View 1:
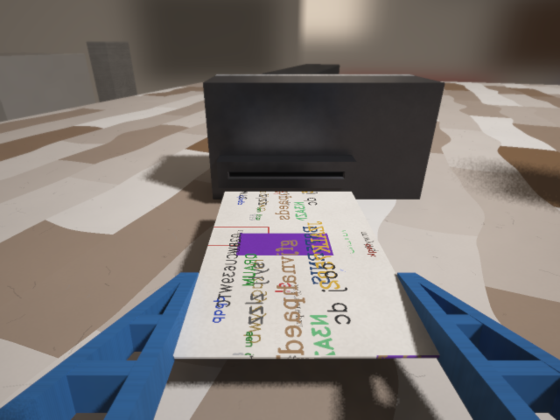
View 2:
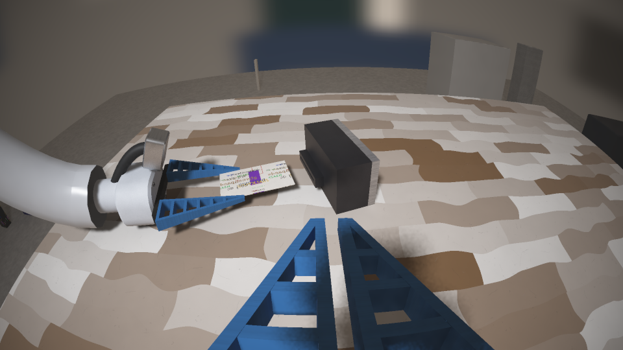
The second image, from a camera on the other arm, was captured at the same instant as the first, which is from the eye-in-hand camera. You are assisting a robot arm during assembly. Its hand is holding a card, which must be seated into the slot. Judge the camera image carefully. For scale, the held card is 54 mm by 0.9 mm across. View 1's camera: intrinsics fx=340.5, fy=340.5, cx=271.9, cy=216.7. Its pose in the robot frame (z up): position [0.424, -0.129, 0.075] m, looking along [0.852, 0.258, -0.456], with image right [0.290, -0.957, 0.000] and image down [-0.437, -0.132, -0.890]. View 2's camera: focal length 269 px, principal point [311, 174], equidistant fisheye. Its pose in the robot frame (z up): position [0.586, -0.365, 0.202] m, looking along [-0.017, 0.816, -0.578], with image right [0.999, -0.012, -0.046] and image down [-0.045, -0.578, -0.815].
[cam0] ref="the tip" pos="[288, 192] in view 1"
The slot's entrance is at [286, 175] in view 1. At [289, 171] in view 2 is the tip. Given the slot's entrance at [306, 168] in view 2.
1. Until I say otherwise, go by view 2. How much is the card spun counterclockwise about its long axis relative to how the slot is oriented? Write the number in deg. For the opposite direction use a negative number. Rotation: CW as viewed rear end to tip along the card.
0
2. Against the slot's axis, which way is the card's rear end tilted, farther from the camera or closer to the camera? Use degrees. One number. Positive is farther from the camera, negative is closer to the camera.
0
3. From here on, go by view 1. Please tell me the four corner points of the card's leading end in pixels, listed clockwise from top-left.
[228, 191], [348, 191], [347, 193], [228, 193]
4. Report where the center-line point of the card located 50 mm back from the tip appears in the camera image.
[295, 258]
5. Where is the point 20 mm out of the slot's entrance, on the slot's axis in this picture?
[288, 191]
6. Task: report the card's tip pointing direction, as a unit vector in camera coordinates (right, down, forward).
[0.00, -0.45, 0.89]
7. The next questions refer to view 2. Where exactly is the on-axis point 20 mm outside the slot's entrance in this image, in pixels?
[291, 171]
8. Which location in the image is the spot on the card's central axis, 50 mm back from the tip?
[249, 180]
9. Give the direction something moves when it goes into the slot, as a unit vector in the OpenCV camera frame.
[0.95, -0.21, 0.22]
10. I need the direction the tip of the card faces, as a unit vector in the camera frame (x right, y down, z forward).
[0.95, -0.21, 0.22]
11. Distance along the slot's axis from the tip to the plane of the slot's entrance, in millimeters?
22 mm
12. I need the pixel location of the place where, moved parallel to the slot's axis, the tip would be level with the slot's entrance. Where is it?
[306, 168]
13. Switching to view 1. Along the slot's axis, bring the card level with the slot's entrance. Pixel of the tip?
[286, 174]
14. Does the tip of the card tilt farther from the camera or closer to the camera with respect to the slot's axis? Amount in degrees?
0°
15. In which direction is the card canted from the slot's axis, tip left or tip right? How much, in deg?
0°
